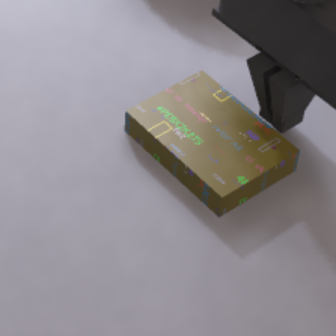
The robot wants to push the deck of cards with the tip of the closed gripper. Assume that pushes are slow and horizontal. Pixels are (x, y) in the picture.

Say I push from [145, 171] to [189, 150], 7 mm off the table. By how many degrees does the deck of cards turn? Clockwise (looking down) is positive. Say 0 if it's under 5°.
0
